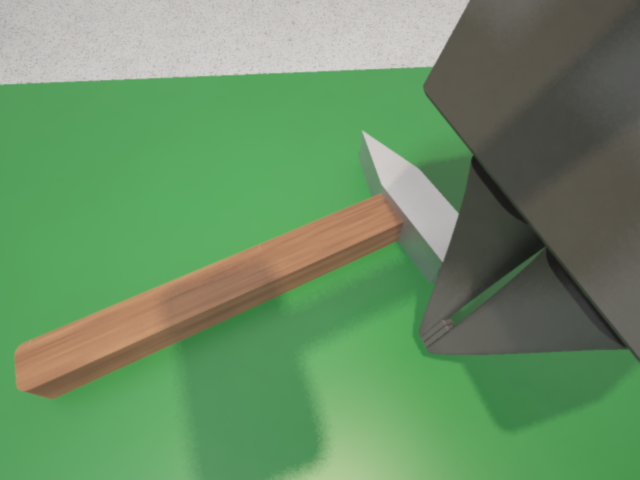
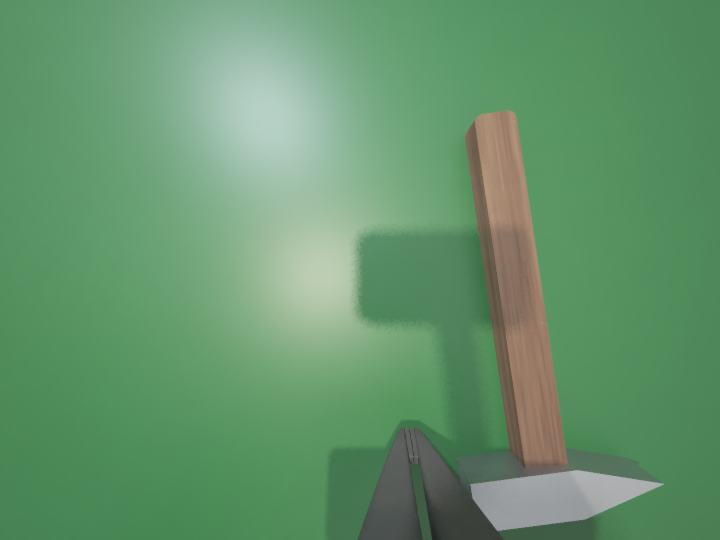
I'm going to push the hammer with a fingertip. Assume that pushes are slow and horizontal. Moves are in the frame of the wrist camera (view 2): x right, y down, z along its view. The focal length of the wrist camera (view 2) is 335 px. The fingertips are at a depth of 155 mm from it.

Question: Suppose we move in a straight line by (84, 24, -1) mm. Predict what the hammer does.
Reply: It slides along with almost no turn.
